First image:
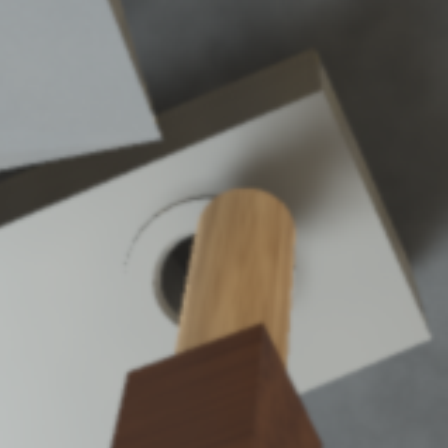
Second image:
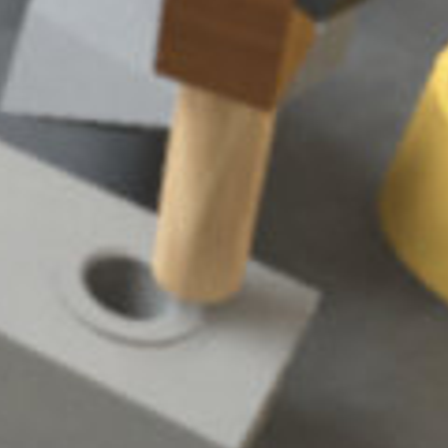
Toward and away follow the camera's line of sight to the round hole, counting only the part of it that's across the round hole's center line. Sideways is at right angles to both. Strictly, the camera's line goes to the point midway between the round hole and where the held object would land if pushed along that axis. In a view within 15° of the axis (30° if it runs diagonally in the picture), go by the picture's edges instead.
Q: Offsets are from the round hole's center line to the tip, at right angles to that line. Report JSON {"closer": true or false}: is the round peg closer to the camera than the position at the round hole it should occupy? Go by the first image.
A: {"closer": true}

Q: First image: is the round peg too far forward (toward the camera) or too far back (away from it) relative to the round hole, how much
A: too far forward, 7.4 mm

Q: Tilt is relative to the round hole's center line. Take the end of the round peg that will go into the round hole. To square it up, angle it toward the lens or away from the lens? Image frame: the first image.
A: Away from the lens

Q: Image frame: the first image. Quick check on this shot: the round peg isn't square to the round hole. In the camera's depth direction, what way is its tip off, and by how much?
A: Toward the camera, 9.3°

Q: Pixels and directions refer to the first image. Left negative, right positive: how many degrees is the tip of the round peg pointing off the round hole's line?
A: 3.0°

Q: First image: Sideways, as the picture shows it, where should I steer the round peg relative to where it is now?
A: Further left

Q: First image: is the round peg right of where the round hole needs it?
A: yes

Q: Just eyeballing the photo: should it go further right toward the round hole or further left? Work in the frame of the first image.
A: It should go further left.
